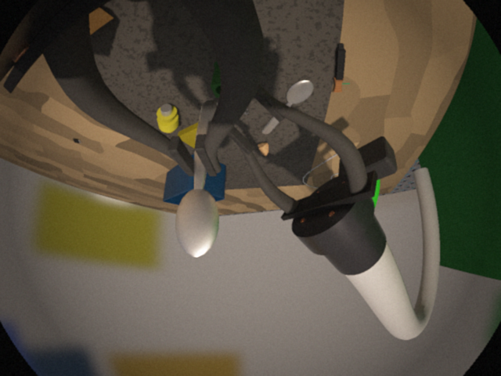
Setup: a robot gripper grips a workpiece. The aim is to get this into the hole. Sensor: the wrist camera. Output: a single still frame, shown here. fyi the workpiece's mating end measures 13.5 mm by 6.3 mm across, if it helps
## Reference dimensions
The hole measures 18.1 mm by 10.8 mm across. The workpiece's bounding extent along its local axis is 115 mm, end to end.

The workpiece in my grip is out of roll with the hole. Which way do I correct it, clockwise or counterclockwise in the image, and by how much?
Counterclockwise, by 9°.
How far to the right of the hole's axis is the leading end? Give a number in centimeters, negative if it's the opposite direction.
-1.06
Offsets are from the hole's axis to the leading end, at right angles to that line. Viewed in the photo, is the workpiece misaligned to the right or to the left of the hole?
Left
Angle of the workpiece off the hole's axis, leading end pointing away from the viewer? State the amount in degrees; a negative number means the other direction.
0
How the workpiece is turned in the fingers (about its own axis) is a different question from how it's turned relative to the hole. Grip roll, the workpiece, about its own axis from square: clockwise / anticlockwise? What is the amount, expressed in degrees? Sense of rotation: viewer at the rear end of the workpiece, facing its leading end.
1° anticlockwise
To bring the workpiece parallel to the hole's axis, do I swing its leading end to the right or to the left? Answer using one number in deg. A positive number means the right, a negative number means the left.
0
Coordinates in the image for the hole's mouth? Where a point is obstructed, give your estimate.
[225, 89]
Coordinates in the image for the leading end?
[210, 101]
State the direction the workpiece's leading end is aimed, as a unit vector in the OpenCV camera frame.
[0.00, -0.95, 0.31]
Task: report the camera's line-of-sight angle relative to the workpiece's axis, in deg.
45
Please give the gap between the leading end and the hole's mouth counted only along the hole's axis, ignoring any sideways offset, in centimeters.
2.02
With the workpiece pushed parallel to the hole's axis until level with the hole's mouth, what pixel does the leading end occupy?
[213, 86]
